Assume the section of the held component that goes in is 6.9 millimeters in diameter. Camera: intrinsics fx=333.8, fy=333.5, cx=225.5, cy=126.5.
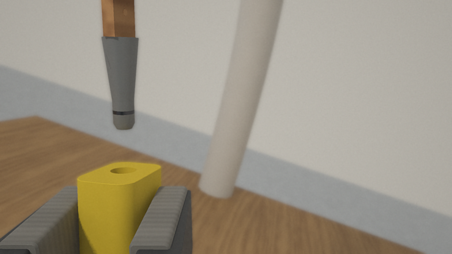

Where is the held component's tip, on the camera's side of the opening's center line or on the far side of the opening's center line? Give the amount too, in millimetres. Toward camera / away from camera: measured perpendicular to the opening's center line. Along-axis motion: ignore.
Far side, 6 mm

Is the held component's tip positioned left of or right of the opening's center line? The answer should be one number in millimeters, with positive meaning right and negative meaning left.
0

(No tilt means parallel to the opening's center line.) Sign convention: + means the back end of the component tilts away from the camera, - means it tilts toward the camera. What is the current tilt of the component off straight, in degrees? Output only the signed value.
-7.0

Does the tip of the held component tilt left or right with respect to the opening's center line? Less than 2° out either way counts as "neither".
neither

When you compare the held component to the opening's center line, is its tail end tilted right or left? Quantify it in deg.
Left, 1.6°
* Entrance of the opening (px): (123, 170)
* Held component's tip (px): (124, 128)
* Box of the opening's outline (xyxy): [110, 167, 136, 173]
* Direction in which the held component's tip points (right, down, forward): [-0.03, 0.97, 0.25]
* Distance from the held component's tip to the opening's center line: 6 mm
